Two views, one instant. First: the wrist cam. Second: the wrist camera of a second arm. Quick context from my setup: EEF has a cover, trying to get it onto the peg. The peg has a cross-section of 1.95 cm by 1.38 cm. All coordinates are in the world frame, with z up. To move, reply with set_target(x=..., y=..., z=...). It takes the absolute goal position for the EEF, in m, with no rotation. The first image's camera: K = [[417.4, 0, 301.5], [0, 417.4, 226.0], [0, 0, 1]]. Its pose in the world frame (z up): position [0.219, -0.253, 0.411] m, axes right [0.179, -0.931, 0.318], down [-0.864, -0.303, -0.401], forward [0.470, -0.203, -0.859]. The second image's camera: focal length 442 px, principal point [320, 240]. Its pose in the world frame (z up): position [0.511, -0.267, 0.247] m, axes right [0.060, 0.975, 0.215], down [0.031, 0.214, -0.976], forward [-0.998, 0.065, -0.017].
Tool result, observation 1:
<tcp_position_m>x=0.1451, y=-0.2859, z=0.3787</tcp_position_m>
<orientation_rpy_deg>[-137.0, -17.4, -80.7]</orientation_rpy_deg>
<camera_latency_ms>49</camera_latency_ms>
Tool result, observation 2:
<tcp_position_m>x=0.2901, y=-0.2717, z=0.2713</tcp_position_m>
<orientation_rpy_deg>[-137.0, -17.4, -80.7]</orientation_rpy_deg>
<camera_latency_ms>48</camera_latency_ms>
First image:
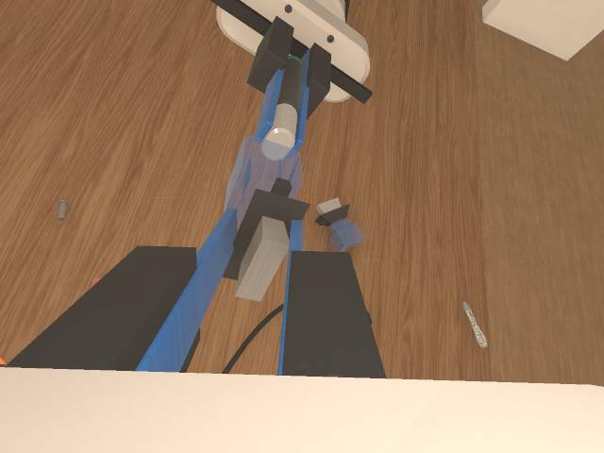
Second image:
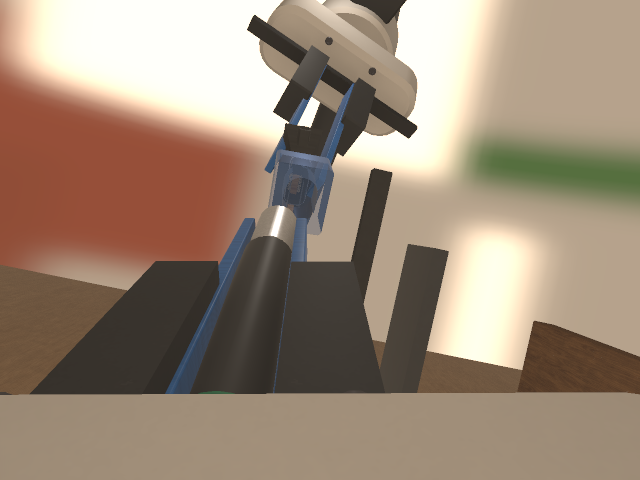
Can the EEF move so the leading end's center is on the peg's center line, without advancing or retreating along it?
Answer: set_target(x=0.2890, y=-0.2773, z=0.2685)
